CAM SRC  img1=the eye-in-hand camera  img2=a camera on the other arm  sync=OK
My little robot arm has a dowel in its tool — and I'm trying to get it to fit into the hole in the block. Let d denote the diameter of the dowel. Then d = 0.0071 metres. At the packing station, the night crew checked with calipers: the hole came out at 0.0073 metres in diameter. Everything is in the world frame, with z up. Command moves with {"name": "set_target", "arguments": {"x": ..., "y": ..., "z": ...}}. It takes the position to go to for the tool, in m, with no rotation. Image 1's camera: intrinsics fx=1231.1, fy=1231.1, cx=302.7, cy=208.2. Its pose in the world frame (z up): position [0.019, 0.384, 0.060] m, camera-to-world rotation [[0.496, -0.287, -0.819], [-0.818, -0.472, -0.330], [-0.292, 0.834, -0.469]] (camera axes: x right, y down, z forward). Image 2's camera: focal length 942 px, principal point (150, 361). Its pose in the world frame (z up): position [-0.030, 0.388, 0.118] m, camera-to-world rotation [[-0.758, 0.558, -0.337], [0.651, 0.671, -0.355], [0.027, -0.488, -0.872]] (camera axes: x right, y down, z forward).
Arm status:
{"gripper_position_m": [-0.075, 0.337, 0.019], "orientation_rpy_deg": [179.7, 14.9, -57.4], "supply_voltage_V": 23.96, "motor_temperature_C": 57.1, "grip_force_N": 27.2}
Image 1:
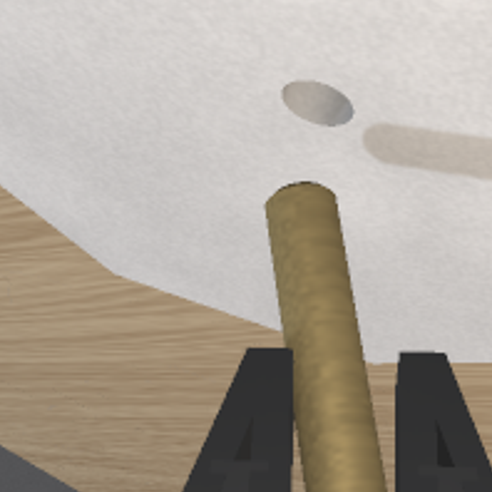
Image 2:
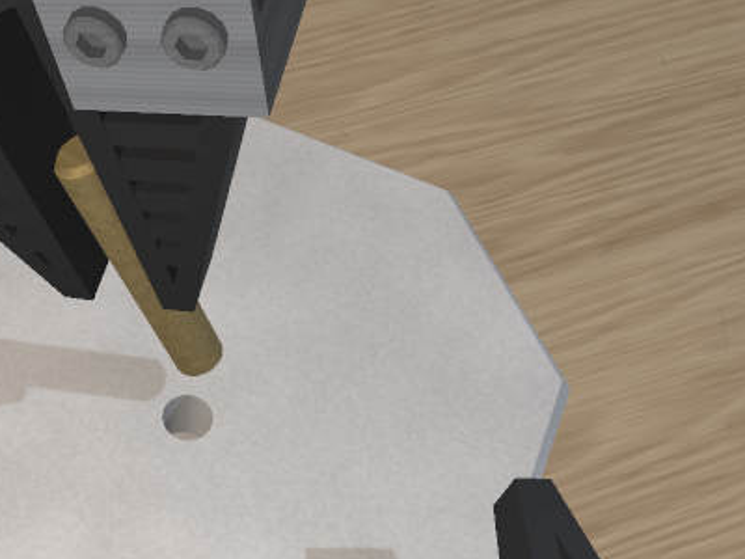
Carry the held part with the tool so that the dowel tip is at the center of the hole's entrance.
{"name": "set_target", "arguments": {"x": -0.070, "y": 0.340, "z": 0.012}}
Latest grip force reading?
27.2 N
